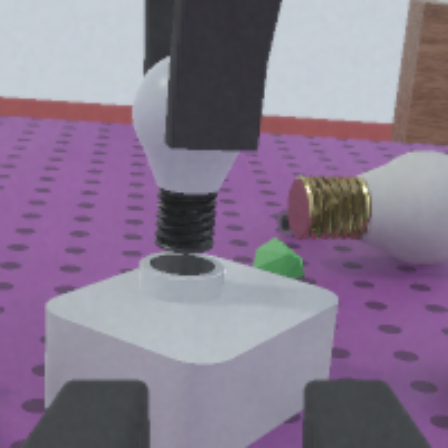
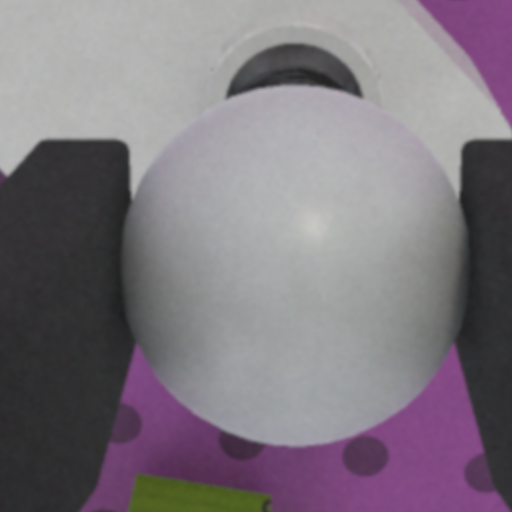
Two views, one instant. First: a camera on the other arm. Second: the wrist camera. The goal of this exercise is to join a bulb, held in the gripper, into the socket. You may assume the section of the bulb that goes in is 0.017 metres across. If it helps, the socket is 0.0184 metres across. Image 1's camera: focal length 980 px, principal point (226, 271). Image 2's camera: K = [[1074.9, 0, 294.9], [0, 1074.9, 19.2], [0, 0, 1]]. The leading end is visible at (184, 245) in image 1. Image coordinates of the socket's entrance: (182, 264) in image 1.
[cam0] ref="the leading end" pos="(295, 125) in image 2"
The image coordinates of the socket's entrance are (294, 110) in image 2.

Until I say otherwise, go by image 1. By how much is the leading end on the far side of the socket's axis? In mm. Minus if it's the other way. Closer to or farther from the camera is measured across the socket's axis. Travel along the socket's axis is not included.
0
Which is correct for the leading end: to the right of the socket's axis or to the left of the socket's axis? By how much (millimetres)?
0 mm
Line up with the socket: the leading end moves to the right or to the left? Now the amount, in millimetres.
0 mm
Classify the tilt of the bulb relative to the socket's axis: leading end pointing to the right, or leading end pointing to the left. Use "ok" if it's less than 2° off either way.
ok
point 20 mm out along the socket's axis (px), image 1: (187, 195)
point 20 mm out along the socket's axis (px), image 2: (294, 168)
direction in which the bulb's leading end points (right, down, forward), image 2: [0.00, -0.24, 0.97]
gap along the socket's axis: 6 mm
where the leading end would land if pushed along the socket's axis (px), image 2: (295, 111)
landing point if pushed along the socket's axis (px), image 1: (182, 264)
